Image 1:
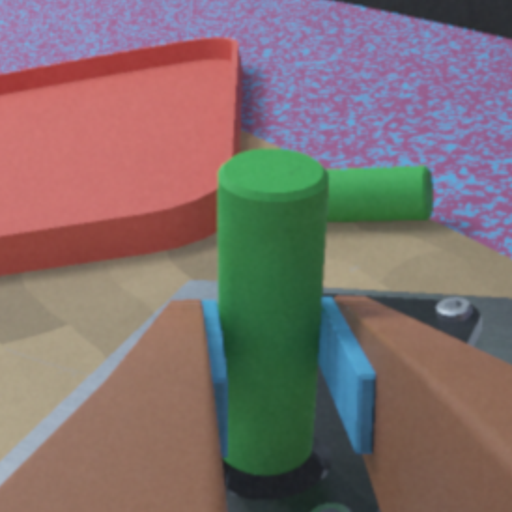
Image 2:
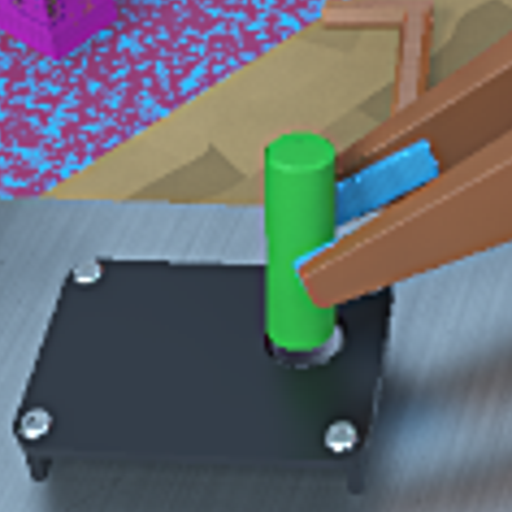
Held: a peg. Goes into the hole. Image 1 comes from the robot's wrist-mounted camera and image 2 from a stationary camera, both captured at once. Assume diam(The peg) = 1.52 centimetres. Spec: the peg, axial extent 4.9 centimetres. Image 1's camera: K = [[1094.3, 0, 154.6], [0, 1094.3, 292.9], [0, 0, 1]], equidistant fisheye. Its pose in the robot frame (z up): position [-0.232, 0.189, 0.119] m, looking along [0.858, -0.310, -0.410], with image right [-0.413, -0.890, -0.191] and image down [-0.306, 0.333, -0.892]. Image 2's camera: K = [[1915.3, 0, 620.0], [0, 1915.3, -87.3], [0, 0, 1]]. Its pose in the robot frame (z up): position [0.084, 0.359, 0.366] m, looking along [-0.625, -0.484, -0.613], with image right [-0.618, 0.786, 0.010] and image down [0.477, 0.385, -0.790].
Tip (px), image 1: (264, 447)
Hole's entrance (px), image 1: (273, 464)
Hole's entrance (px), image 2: (305, 335)
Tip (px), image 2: (301, 331)
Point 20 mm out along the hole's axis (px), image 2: (297, 276)
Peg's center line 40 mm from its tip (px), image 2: (300, 184)
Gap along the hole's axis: 3 mm
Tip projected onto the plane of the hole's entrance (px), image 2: (302, 339)
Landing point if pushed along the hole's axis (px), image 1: (267, 461)

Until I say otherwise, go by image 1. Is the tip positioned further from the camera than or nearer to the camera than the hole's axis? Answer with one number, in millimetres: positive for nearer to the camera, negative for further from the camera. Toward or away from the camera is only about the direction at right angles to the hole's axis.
-1

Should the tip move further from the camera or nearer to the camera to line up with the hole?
Nearer

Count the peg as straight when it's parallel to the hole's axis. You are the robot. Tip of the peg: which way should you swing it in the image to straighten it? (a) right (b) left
a

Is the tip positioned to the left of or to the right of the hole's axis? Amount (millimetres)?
Left, 1 mm

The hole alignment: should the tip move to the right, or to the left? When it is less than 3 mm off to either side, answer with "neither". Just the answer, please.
neither

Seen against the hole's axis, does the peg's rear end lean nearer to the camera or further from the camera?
Nearer

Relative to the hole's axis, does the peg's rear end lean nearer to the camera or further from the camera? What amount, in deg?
Nearer, 8 degrees

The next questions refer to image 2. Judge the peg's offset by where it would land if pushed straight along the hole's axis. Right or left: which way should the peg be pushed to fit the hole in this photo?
It should be pushed to the right.

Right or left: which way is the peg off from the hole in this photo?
It's off to the left.
